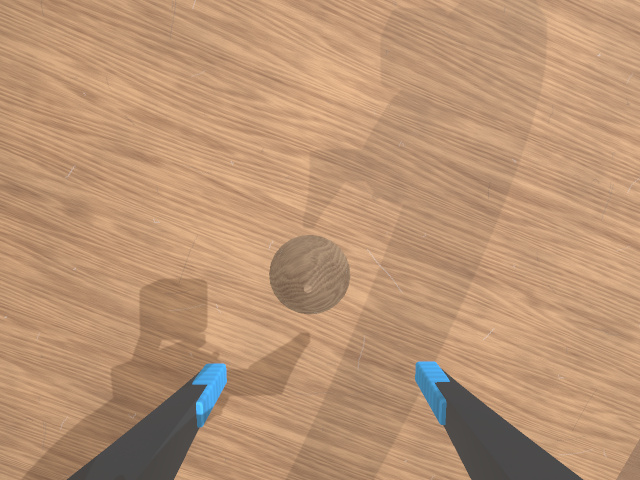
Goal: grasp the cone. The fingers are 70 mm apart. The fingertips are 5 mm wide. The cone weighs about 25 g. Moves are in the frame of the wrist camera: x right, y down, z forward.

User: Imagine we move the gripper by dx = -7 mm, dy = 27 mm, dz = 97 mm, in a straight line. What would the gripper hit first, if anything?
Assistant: Nothing

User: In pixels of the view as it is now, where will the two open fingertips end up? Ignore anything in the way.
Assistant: (263, 343) and (358, 342)

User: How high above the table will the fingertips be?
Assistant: 18 mm

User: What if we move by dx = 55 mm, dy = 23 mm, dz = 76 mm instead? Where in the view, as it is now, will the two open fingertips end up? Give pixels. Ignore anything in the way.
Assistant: (351, 350) and (457, 349)

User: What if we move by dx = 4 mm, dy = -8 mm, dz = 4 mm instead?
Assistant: (241, 346) and (421, 344)
